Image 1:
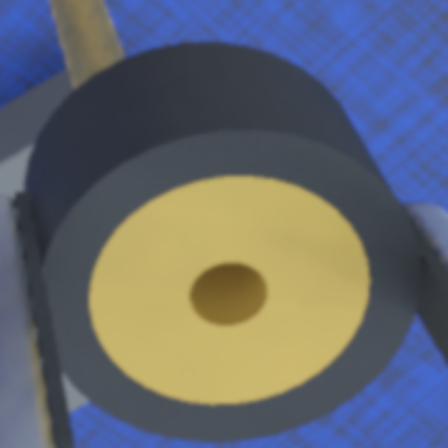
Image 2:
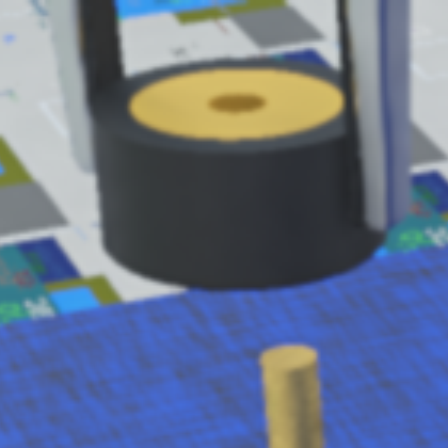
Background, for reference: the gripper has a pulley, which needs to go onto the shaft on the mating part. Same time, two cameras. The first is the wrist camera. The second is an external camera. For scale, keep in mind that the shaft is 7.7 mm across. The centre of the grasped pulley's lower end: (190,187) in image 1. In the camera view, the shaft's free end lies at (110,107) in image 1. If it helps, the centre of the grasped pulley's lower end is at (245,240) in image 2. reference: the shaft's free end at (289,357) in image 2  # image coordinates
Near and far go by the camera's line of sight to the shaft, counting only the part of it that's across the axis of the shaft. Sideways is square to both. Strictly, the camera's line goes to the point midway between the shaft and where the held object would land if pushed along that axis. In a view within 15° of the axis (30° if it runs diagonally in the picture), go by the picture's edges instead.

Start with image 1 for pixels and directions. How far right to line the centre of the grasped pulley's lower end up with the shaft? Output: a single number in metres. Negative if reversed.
-0.0057
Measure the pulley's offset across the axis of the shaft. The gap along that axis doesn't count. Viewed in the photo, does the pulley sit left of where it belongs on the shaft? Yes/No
No
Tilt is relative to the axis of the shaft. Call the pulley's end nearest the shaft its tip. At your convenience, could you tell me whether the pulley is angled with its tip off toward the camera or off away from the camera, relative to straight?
Toward
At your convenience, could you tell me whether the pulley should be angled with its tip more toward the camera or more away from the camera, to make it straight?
Away
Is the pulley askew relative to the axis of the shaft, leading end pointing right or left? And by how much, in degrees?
Right, 1°
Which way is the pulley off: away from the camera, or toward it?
away
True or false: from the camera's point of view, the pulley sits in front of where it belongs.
False
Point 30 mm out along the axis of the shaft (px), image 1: (154,240)
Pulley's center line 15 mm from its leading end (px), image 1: (218,267)
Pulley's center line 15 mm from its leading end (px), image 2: (239,135)
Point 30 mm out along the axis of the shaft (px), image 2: (271,152)
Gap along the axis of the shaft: 0.0151 m
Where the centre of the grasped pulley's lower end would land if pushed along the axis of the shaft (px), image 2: (255,341)
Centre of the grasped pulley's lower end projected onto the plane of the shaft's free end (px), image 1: (166,125)
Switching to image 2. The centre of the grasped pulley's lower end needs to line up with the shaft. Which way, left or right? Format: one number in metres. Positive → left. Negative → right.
-0.0045
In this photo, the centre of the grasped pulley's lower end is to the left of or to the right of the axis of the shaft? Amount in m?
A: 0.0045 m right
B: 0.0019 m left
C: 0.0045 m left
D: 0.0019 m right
C
